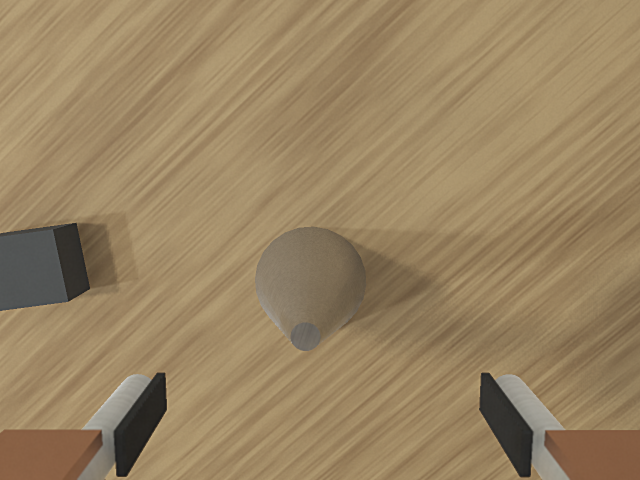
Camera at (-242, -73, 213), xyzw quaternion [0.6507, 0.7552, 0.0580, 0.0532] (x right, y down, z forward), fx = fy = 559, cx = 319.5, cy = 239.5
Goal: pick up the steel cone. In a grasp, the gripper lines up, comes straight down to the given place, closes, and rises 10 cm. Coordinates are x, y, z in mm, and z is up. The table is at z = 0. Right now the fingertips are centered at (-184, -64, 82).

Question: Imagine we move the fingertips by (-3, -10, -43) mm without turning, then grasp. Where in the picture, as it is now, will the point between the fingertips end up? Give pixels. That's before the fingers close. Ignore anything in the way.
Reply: (293, 322)

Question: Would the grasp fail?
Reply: No.
